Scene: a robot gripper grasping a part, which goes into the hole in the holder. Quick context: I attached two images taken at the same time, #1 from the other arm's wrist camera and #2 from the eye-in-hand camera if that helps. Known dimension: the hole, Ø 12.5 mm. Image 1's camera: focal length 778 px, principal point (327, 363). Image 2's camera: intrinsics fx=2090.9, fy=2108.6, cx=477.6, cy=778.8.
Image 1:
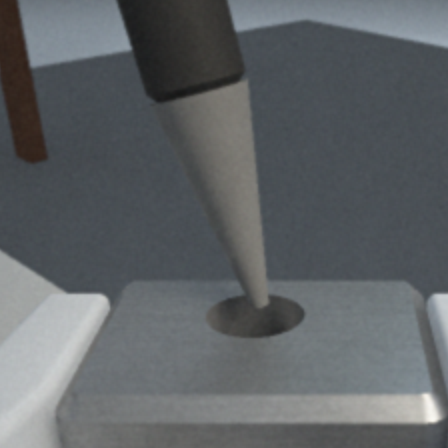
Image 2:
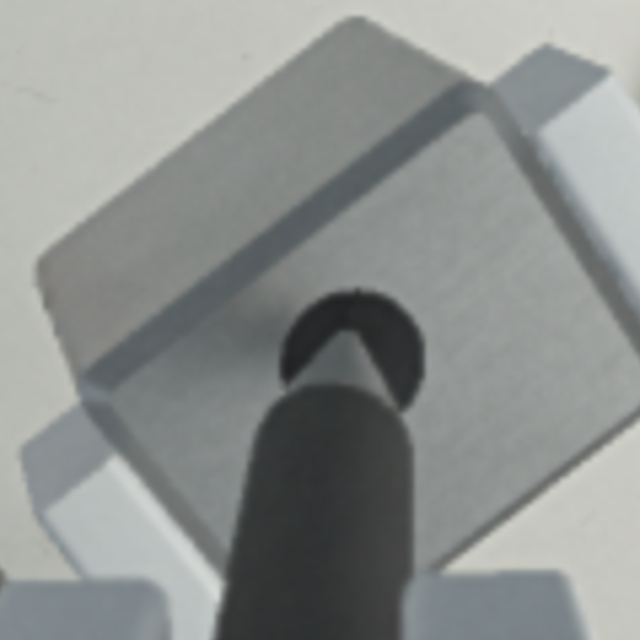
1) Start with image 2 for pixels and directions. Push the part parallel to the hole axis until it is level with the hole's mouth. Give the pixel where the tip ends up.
(345, 342)

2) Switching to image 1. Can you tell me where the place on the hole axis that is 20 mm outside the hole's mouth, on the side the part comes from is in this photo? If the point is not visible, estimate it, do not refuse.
(247, 156)

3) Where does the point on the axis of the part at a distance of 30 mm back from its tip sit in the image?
(189, 60)

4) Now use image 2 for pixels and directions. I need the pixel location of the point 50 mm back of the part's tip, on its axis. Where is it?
(318, 593)

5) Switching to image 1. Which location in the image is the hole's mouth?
(255, 314)

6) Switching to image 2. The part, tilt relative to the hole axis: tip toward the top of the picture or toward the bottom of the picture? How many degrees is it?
Up, 2°

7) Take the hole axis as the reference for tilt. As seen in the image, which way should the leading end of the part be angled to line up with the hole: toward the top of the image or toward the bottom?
bottom

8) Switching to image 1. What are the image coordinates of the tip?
(260, 305)

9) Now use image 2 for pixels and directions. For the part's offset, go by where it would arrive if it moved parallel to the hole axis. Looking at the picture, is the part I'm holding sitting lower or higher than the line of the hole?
higher

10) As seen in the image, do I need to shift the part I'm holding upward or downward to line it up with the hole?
downward

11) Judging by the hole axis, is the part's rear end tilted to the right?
No

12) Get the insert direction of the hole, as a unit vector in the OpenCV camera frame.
[-0.27, -0.43, 0.86]

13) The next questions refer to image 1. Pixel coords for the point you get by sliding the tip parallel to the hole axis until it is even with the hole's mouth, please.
(260, 308)

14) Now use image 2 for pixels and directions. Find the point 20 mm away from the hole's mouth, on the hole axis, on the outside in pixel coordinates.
(412, 435)

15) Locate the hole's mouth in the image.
(353, 364)

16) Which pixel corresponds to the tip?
(346, 343)

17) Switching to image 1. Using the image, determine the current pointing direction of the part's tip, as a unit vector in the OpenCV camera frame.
[0.23, 0.89, 0.39]
